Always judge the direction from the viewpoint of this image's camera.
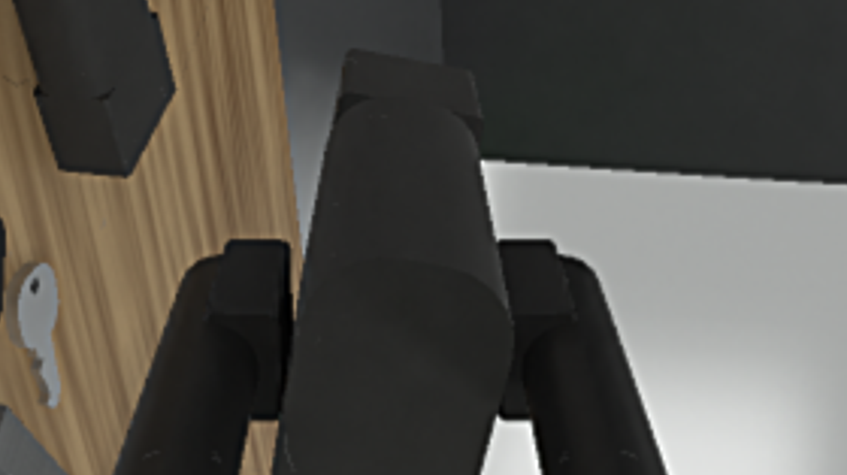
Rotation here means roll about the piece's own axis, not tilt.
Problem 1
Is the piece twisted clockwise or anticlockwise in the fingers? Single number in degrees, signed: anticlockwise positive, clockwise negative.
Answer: -11
